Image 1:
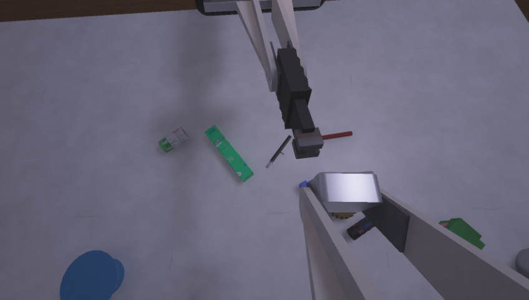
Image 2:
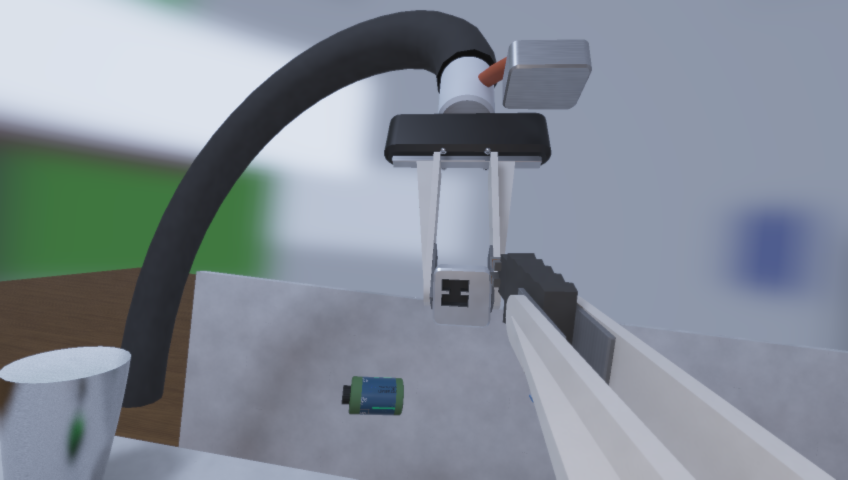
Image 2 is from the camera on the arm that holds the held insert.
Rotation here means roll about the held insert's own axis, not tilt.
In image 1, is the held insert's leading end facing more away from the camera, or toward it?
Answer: Toward
